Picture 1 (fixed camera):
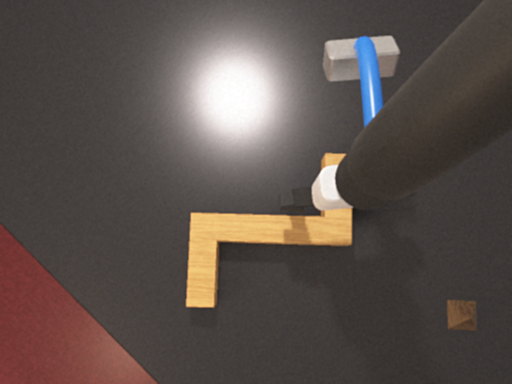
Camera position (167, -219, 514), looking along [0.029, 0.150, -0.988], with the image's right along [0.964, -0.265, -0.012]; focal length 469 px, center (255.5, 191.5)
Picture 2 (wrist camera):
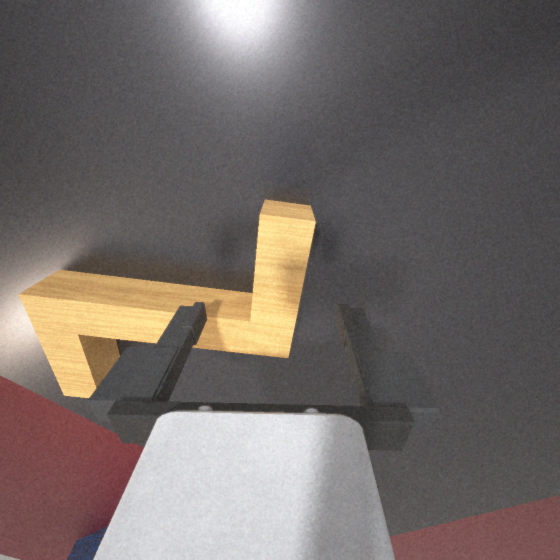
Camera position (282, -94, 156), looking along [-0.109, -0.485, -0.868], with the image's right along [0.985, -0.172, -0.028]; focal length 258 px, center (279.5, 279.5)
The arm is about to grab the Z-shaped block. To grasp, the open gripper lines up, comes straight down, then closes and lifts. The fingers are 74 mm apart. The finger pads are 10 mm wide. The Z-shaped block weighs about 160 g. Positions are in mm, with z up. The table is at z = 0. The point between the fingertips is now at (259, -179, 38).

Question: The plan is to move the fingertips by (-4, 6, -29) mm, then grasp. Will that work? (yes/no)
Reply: yes

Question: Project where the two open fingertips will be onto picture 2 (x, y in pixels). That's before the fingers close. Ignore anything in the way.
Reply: (209, 278) and (322, 280)

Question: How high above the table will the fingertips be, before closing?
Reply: 10 mm

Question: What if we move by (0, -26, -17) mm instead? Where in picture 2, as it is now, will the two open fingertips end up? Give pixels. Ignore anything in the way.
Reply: (225, 325) and (335, 327)

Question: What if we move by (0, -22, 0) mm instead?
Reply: (217, 339) and (339, 341)
